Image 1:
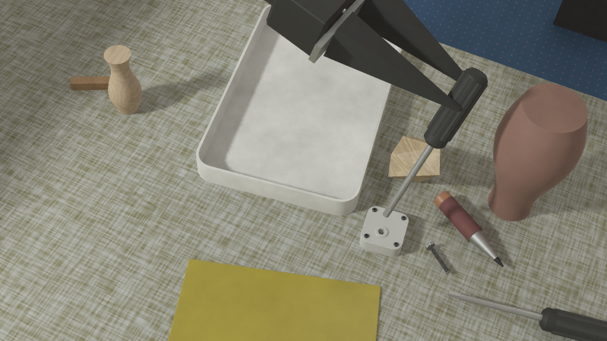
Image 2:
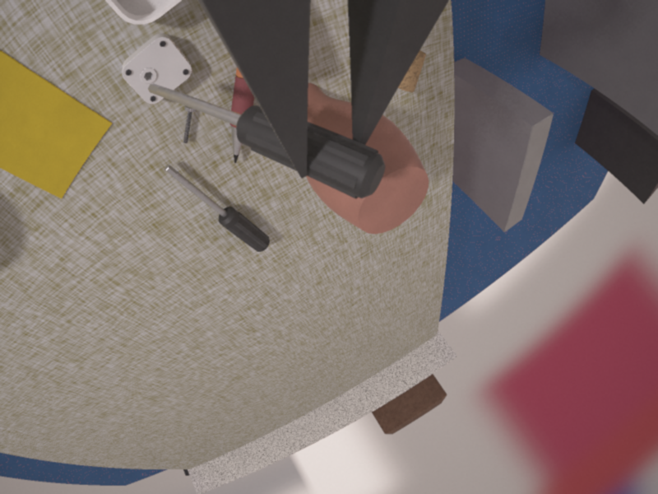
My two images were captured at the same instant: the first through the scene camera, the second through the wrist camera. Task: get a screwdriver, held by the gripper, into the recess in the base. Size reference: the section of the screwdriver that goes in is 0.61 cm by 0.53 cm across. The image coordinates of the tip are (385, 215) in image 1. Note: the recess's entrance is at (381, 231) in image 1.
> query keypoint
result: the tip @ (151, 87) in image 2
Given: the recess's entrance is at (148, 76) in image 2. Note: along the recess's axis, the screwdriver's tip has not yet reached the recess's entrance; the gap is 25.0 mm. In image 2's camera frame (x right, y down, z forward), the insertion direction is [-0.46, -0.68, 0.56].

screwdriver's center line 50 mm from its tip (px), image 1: (413, 171)
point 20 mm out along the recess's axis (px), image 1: (384, 219)
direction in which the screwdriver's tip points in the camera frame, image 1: [-0.43, 0.76, 0.48]
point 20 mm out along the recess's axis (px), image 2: (150, 86)
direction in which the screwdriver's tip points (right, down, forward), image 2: [-0.85, -0.45, 0.27]
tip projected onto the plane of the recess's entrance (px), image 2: (149, 75)
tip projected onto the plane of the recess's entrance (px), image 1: (381, 230)
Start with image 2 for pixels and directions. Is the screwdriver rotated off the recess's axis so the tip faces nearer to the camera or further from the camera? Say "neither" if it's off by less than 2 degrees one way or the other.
neither
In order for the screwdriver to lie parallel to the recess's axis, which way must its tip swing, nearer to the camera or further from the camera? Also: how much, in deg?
further, 1 degree
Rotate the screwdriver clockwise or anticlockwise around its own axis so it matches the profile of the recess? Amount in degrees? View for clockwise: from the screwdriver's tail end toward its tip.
Hard to tell from this view: probably between 1 degree anticlockwise and 30 degrees anticlockwise. A closer look or another angle would help.
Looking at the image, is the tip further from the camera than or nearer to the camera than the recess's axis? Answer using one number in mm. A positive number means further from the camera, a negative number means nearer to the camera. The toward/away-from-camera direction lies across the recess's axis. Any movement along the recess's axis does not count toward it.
-1
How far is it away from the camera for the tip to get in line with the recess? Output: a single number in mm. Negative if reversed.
1
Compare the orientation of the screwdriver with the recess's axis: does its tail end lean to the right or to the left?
right
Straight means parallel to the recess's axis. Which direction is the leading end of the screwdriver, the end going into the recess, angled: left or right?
left
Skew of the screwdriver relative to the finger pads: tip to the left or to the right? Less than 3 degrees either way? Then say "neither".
left
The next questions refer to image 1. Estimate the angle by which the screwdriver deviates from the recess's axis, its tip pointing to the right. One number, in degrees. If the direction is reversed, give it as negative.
-17
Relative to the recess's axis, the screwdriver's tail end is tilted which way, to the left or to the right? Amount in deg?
right, 17 degrees
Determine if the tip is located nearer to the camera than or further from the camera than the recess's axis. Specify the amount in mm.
further, 1 mm
